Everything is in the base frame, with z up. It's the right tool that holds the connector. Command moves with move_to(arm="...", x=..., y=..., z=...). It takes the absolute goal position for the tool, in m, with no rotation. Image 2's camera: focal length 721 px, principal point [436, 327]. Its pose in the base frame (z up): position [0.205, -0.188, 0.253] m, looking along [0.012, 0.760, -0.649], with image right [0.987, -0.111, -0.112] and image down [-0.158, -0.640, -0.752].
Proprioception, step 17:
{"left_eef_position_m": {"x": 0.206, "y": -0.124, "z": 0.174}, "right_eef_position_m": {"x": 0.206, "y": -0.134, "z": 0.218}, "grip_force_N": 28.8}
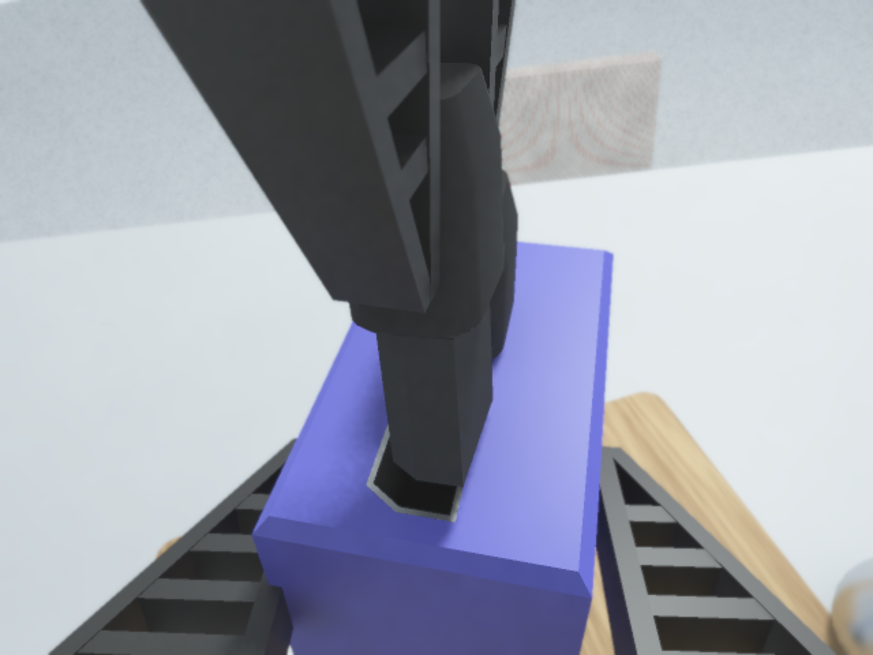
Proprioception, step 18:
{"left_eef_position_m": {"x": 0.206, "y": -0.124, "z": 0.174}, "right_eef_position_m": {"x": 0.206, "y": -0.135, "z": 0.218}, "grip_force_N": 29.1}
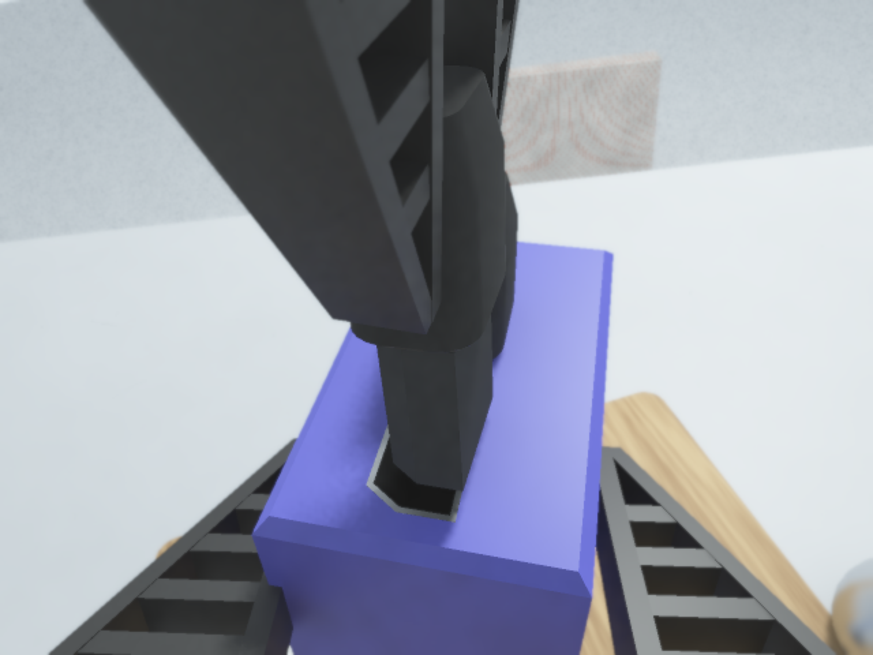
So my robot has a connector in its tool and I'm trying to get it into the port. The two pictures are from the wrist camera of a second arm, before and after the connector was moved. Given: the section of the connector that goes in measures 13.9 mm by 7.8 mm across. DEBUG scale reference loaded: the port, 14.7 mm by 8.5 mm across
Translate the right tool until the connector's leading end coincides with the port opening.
move_to(arm="right", x=0.204, y=-0.135, z=0.216)
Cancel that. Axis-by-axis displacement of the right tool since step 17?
{"x": 0.000, "y": -0.001, "z": 0.000}
